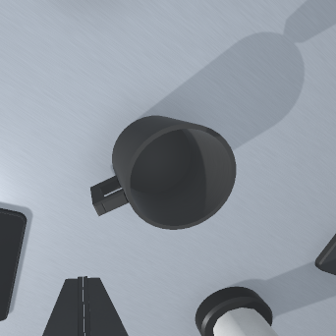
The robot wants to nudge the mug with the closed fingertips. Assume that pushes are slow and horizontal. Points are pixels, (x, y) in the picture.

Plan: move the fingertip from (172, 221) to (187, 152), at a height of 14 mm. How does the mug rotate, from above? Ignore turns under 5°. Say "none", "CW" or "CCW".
CCW
